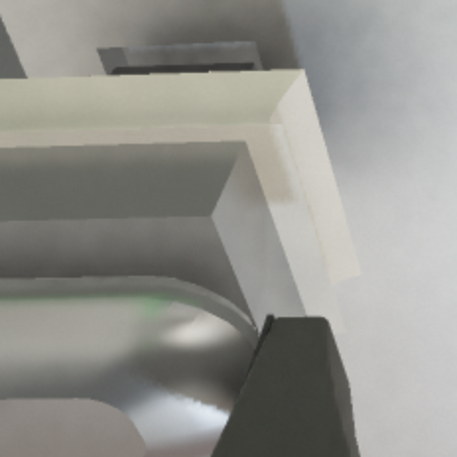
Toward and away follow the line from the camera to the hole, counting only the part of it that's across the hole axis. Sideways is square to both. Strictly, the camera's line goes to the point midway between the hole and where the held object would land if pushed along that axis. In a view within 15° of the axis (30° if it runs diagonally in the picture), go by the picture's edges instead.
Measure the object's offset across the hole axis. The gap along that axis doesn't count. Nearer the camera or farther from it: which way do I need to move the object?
Farther from it.
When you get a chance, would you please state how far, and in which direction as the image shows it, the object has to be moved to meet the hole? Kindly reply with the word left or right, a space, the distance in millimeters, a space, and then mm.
left 1.4 mm
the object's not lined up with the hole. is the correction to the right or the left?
to the left
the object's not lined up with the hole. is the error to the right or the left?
to the right
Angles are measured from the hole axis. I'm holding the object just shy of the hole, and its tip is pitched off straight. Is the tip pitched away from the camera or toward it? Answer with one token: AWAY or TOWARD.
TOWARD
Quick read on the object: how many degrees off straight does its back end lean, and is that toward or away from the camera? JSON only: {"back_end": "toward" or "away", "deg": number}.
{"back_end": "away", "deg": 6}
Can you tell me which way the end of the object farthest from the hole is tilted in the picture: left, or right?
Right
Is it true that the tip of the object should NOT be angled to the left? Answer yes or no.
yes
